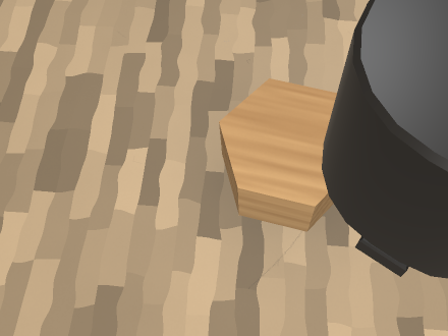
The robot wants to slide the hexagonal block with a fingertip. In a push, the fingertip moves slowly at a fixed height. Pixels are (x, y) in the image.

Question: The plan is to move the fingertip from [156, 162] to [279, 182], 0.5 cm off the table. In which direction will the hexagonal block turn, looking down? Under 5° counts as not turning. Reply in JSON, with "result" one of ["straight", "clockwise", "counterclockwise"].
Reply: {"result": "counterclockwise"}
